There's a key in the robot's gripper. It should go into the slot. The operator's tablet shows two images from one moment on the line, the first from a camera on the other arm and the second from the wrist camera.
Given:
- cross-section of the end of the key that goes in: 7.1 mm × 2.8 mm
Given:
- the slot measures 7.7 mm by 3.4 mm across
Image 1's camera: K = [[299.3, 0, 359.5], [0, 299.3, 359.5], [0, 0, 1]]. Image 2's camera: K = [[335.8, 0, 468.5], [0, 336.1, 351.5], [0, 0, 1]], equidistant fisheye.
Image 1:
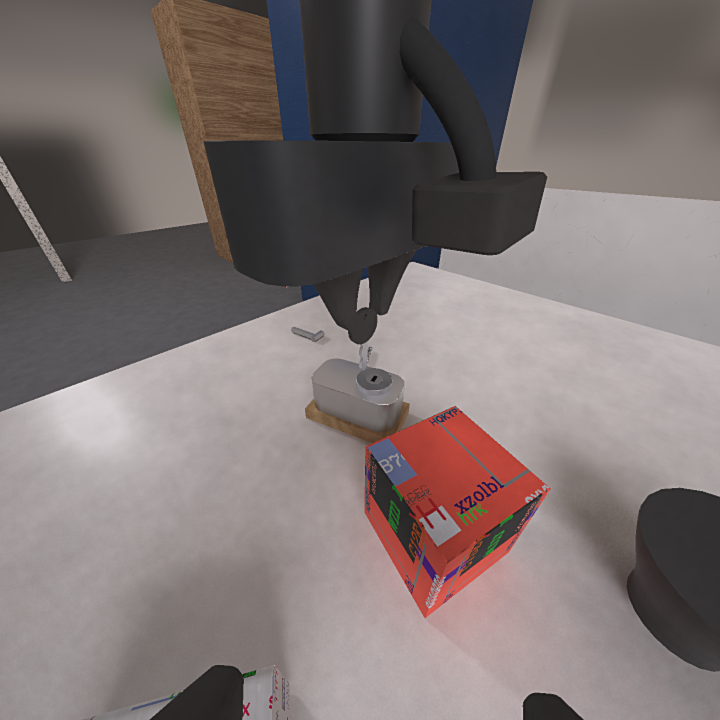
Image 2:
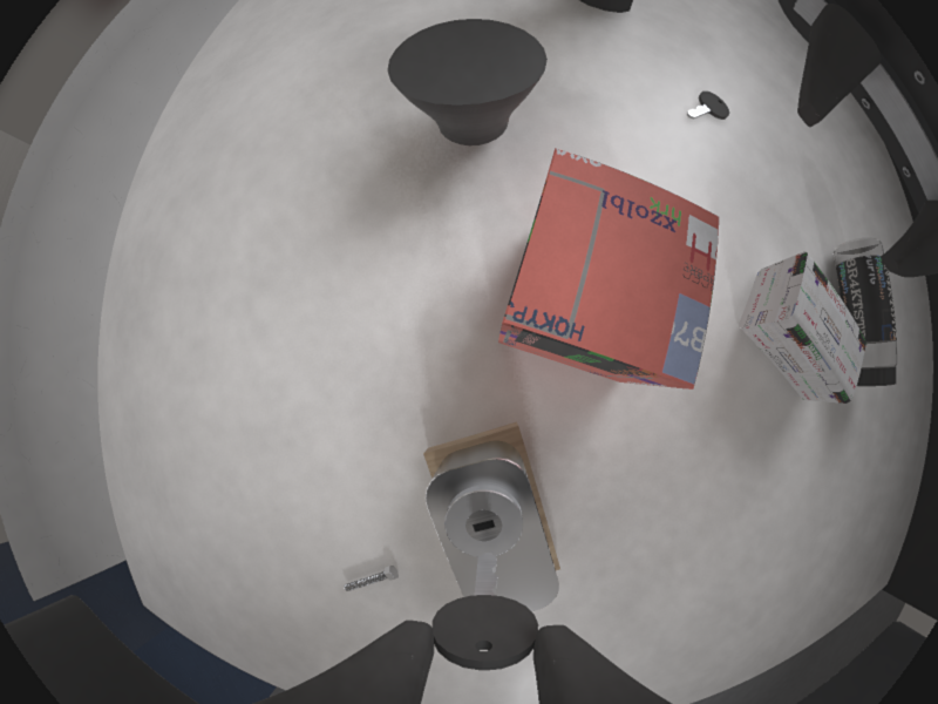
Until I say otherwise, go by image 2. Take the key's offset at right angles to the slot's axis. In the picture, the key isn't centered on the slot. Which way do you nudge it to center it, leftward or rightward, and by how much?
Leftward, 2.2 mm

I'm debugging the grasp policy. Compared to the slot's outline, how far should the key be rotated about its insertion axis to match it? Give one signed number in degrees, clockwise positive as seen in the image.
-18°

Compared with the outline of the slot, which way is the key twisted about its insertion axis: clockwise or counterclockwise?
It's twisted clockwise.

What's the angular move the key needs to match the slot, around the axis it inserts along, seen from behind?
18 degrees counterclockwise

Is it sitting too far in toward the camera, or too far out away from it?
Too far out away from it

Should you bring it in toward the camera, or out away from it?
In toward the camera
